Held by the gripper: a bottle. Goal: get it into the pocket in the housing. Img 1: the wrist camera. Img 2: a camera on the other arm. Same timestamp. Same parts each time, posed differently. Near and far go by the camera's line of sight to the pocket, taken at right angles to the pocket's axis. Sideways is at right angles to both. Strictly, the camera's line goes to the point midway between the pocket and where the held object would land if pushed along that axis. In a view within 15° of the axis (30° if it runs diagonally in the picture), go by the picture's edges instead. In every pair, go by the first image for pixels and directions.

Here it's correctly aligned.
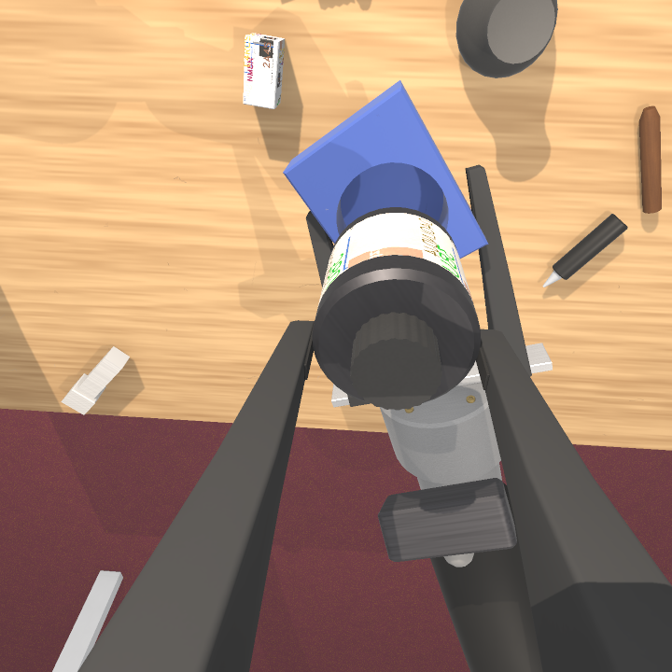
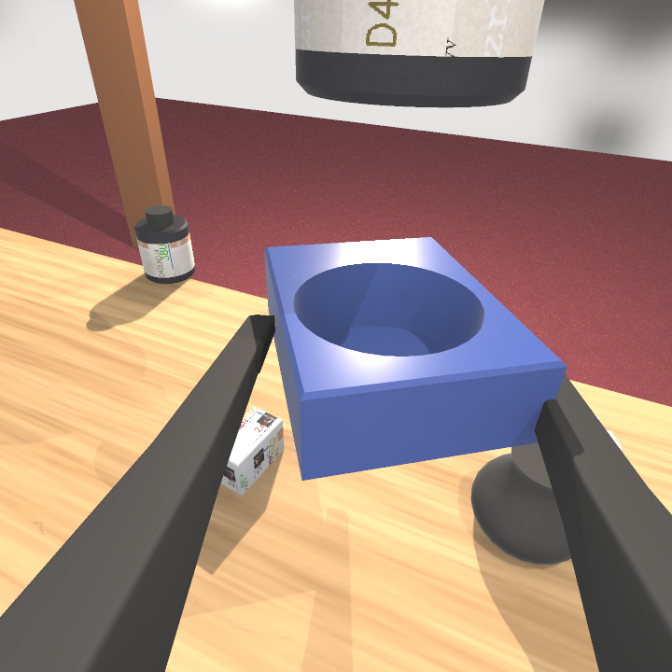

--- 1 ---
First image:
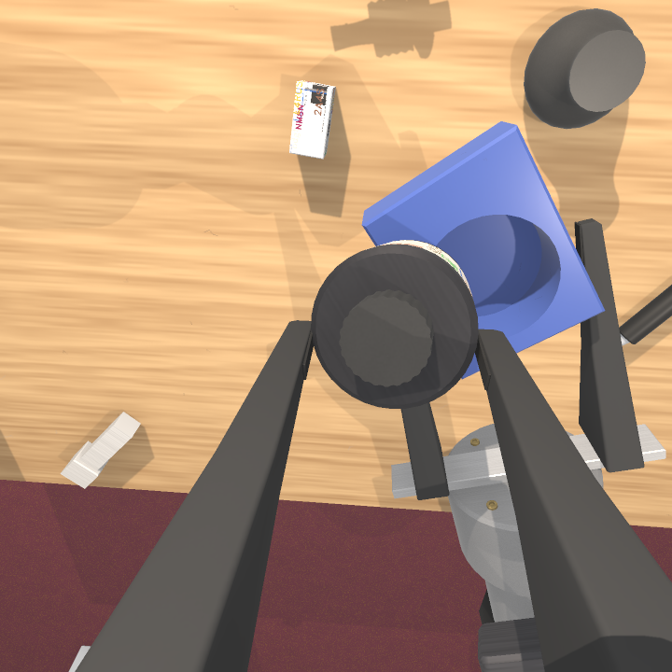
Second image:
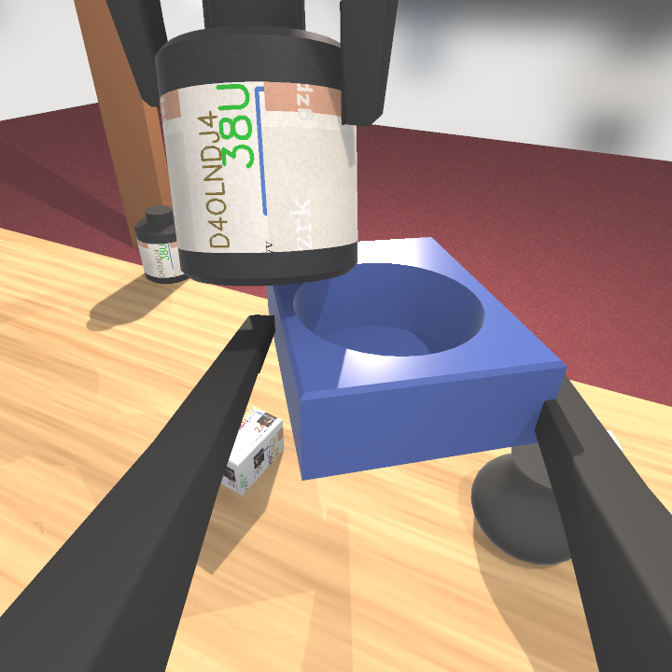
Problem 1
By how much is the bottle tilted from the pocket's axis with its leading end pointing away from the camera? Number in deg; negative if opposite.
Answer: 16
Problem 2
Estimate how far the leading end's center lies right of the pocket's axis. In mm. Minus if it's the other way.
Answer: -30.9
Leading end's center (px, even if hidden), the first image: x=406, y=302
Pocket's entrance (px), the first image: x=490, y=281

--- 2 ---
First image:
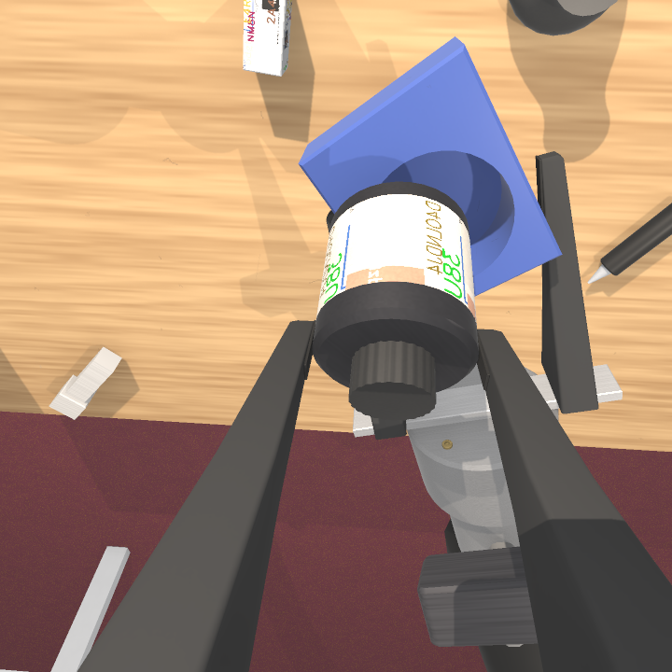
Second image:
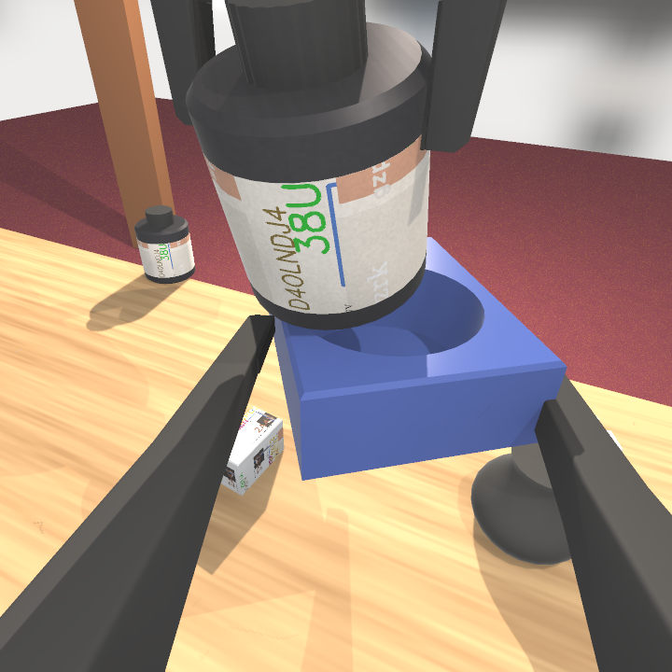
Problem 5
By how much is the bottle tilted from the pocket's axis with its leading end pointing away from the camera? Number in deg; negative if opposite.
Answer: -18
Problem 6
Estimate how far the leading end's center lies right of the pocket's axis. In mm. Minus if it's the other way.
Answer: -14.1
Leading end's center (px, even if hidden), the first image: x=398, y=234
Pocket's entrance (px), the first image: x=439, y=225

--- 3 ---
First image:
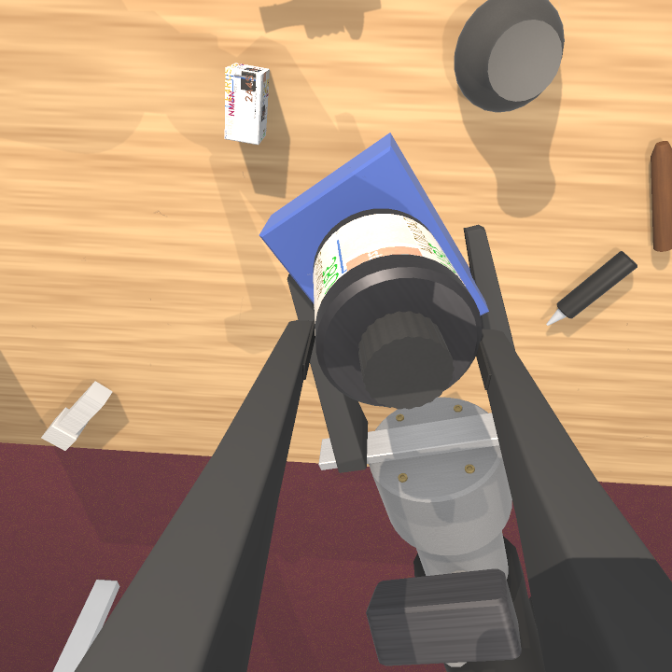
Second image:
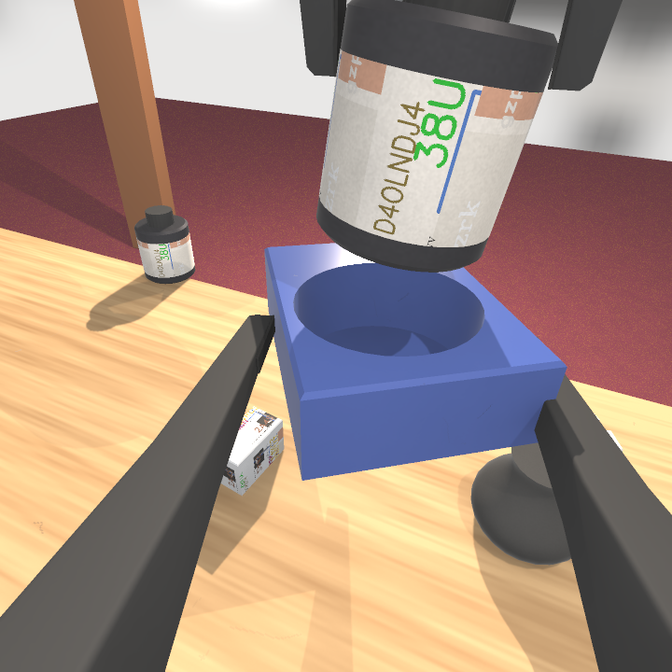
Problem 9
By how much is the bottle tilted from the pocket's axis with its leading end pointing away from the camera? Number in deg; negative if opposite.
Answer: 1
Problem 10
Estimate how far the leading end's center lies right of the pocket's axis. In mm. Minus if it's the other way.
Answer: -2.1
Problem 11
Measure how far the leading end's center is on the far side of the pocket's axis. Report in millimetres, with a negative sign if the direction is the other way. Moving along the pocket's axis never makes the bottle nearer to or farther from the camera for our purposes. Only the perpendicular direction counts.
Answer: -13.9
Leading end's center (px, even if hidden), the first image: x=376, y=269
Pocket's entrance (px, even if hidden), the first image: x=381, y=286

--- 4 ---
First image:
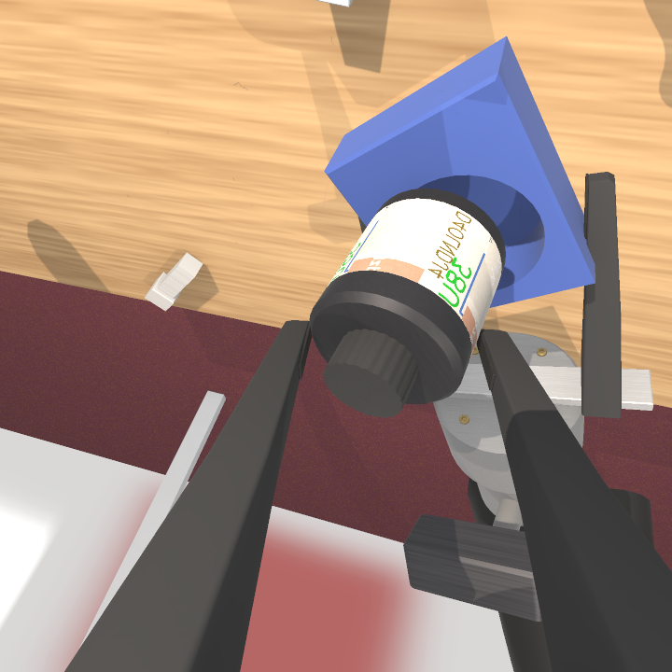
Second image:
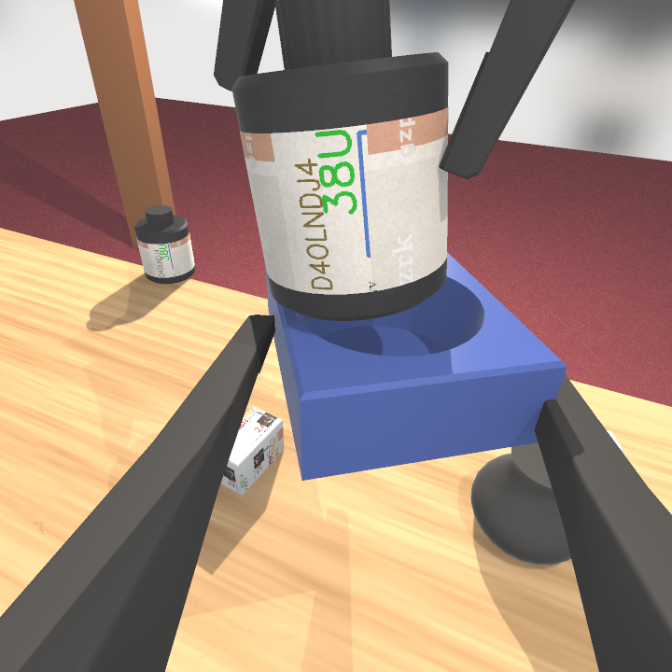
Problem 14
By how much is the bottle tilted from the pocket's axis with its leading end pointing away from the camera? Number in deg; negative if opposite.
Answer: 0
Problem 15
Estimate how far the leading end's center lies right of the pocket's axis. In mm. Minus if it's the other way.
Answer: -8.4
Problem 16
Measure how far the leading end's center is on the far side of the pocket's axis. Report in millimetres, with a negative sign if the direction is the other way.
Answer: 0.9
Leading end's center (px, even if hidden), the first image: x=436, y=245
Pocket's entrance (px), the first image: x=463, y=241
